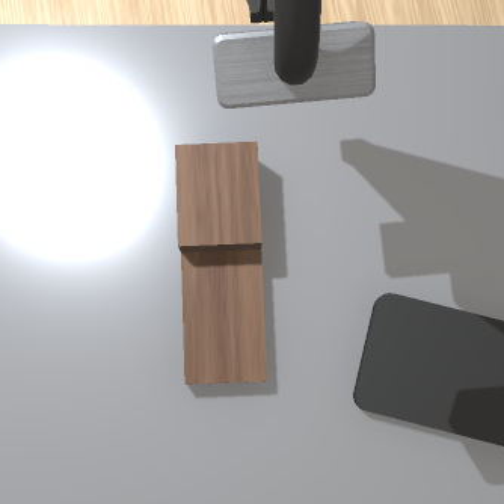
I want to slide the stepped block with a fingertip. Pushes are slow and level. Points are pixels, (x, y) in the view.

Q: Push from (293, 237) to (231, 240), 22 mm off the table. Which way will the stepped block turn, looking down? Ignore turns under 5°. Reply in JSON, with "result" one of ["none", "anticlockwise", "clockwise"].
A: {"result": "none"}
